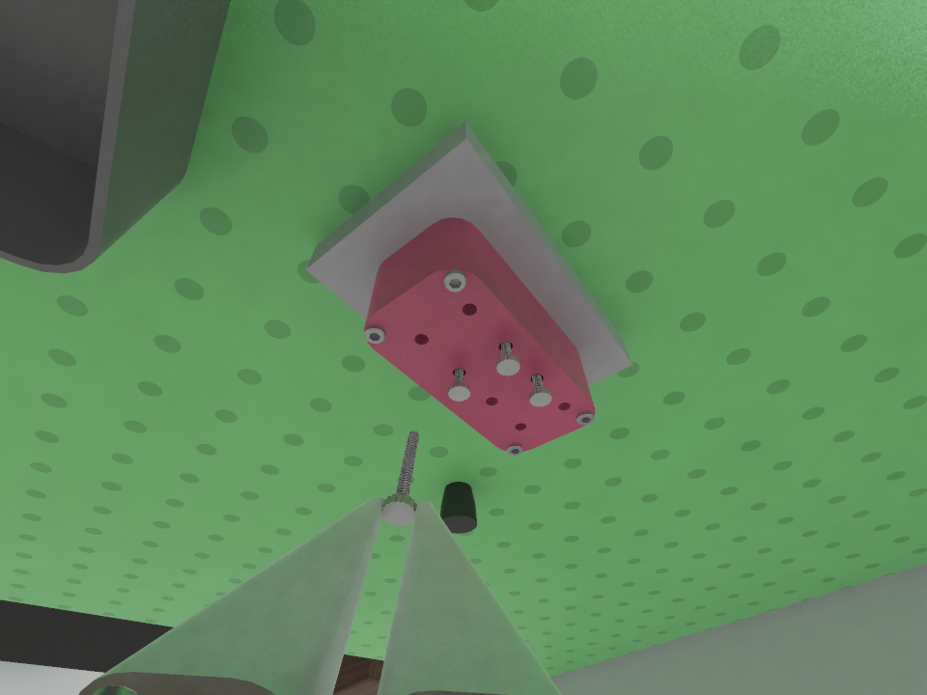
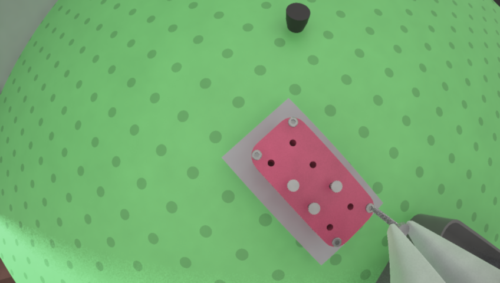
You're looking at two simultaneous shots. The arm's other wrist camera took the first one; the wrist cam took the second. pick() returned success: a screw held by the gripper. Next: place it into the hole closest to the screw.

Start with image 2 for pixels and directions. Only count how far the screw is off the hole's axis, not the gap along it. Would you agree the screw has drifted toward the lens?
Yes
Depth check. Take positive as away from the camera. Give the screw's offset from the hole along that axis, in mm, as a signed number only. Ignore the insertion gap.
-0.6
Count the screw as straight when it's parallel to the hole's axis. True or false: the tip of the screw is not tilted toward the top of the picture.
False
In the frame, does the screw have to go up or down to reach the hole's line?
It has to go down in the frame.
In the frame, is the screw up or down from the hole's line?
It's up from the line in the frame.
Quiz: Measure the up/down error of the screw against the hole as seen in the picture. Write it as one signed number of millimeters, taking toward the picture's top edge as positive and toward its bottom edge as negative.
+2.0 mm
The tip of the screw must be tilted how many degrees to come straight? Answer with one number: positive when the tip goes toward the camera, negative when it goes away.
-8°
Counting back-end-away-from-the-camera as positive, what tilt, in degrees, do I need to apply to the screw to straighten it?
-8 degrees
